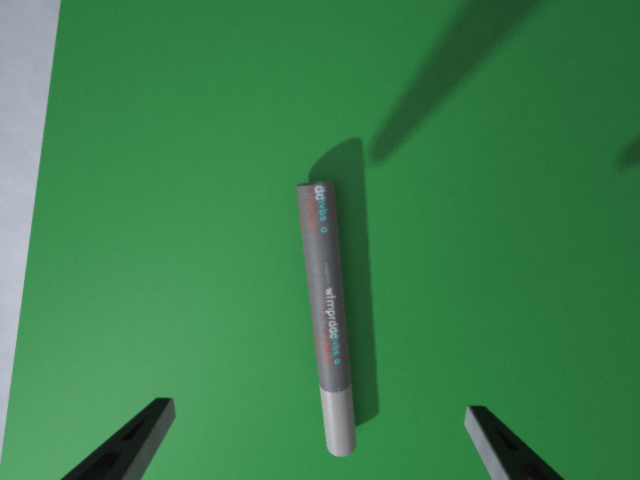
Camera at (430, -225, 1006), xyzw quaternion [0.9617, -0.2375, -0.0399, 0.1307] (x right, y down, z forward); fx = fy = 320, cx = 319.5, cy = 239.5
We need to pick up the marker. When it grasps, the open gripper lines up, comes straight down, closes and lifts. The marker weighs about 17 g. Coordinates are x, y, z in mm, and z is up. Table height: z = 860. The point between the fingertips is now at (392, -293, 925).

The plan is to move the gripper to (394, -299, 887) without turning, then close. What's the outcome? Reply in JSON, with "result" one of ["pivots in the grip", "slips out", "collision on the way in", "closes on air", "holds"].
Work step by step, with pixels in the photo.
Open fingertips: (225, 347) and (436, 352)
Their height above the table: 27 mm
Way in: clear.
Between the pads: nothing. They close 11 mm short of it.
Answer: {"result": "closes on air"}
